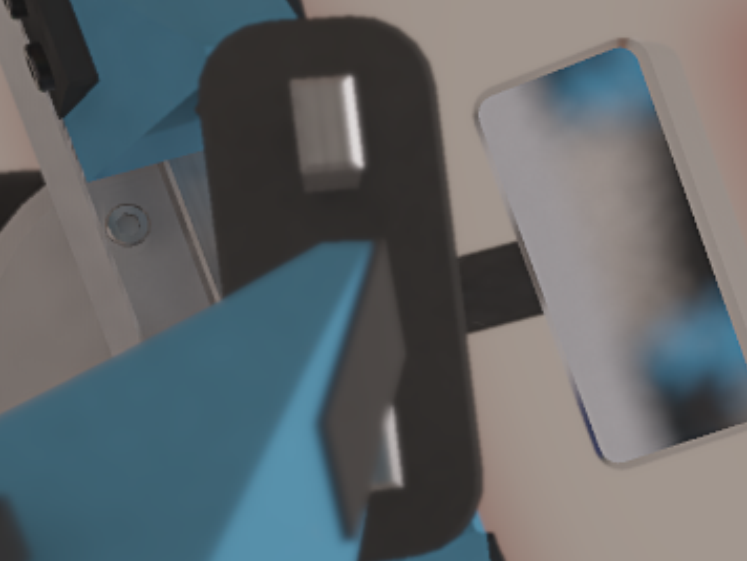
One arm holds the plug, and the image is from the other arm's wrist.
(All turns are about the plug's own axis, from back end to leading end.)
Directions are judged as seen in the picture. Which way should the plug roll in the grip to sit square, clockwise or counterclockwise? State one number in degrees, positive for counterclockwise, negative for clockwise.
13

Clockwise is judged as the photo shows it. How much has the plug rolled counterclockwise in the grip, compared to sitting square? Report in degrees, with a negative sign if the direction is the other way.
-13

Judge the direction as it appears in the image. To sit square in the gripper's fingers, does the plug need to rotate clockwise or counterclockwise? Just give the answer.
counterclockwise
